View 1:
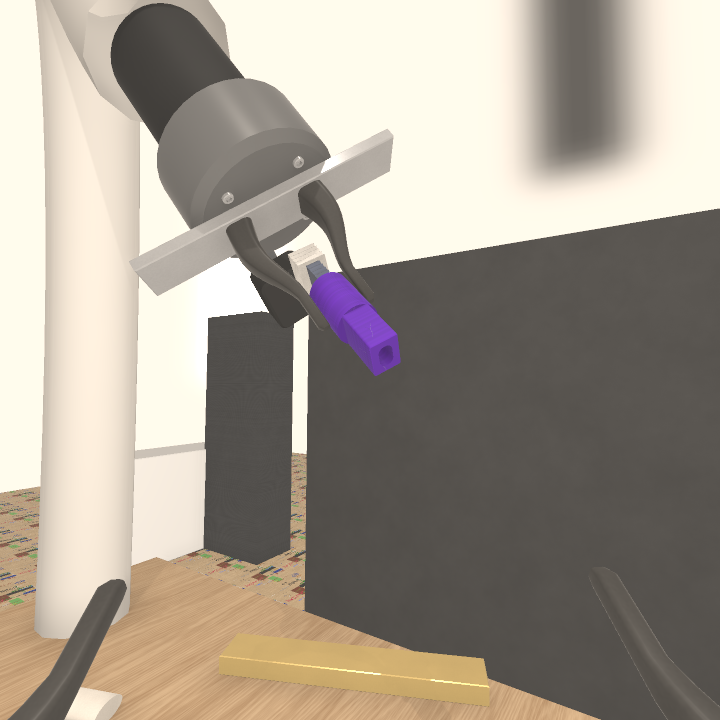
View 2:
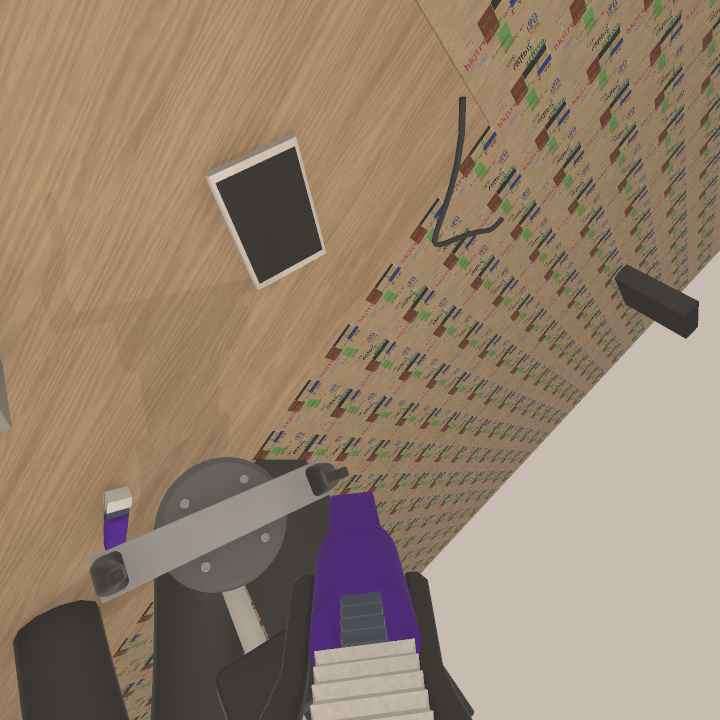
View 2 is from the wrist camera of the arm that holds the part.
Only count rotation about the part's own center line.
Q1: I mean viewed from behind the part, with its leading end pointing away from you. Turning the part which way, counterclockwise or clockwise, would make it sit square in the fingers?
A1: clockwise
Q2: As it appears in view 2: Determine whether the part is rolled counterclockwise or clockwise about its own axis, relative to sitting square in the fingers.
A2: counterclockwise
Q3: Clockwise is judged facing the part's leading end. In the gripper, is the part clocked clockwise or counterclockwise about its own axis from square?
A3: clockwise
